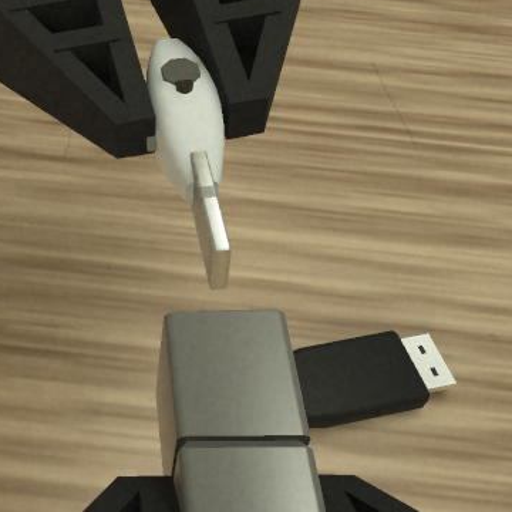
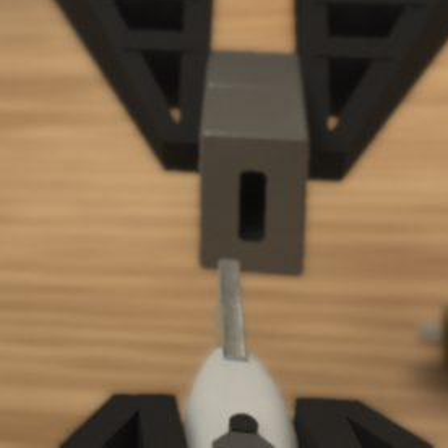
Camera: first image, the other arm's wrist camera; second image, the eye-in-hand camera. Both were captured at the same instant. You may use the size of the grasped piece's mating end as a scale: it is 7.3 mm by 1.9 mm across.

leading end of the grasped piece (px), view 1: x=220, y=270
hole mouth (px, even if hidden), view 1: x=215, y=352
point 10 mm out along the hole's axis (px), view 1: x=202, y=262
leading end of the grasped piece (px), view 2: x=227, y=291
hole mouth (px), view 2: x=252, y=206
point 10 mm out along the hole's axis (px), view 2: x=252, y=260
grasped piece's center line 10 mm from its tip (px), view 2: x=231, y=363
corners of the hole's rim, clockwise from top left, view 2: x=239, y=170, x=266, y=171, x=264, y=242, x=237, y=240
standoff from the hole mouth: 11 mm
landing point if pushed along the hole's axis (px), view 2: x=229, y=230
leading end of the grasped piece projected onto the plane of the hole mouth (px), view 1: x=235, y=366

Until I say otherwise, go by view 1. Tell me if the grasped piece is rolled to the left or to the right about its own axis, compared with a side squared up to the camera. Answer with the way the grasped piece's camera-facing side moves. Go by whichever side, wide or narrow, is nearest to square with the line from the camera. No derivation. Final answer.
right

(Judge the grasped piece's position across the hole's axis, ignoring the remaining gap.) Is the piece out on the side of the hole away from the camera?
Yes

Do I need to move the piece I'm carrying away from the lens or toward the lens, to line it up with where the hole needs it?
I need to move it toward the lens.

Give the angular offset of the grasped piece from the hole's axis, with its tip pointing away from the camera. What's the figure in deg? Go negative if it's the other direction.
-2

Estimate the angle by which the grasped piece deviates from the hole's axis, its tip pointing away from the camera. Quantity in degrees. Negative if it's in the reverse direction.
-2

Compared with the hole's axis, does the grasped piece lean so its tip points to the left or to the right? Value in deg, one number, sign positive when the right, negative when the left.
+4

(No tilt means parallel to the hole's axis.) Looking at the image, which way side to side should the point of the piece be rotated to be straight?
Left

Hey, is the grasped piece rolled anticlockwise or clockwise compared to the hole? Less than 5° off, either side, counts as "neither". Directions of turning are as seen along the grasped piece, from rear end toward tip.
neither

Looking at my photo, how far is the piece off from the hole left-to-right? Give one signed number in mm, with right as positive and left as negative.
+2 mm

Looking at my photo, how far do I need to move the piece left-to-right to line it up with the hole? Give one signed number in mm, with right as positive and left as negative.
-2 mm

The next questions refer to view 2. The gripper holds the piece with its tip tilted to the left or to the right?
The tip is tilted to the left.
